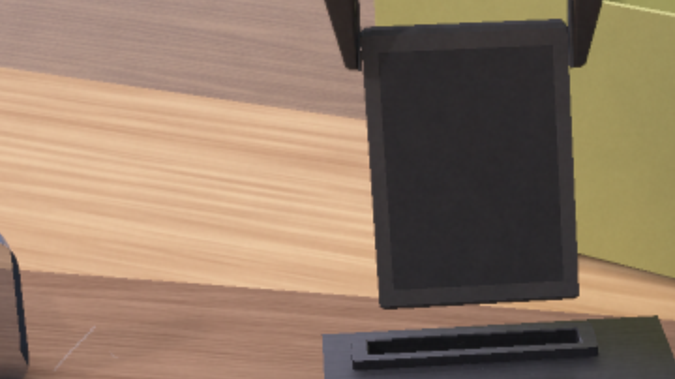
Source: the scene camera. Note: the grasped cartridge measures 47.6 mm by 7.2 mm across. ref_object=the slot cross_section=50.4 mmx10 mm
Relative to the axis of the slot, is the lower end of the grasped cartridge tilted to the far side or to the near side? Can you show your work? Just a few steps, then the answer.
If it were straight, the grasped cartridge would be seen about 71° from end-on
It's seen about 74° from end-on
Its upper end leans 74 - 71 = 3° to the far side, so its lower end points to the near side
So: Near side
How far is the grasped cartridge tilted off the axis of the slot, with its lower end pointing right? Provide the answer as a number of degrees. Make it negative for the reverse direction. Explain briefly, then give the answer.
Lower end at (479, 301)
50 mm back along its center line: (467, 96)
If it were straight, that would be at (471, 99)
The difference has a component of 3.1 px left
At about 4.3 px/mm, that's 3.1 / 4.3 = 0.7 mm
Its upper end leans asin(0.7 / 50) = 1° that way, so its lower end points right
So: 1
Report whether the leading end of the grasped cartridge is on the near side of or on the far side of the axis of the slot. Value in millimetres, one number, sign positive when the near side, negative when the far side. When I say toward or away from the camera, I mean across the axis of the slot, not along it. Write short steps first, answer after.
Lower end at (479, 301), slot at (474, 341)
Gap along the axis ≈ 8.7 mm
Pushed straight in, it lands at (481, 335)
Its miss has a component of 5.2 px to the far side
Scale that way ≈ 1.43 px/mm
Offset = 5.2 / 1.43 = 3.6 mm
So: -3.6
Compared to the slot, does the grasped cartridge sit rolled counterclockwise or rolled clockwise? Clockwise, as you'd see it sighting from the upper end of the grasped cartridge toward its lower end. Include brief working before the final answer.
Across its lower end, its midline runs from (384, 306) to (574, 296)
Matched to the slot, that would run from (384, 307) to (573, 295)
So it's rolled about 2° clockwise
So: Clockwise
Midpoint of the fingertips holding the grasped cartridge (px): (465, 65)
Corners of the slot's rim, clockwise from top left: (367, 340), (576, 328), (580, 342), (368, 354)
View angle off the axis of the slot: 70°
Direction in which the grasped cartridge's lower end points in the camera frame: [0.02, 0.95, 0.32]
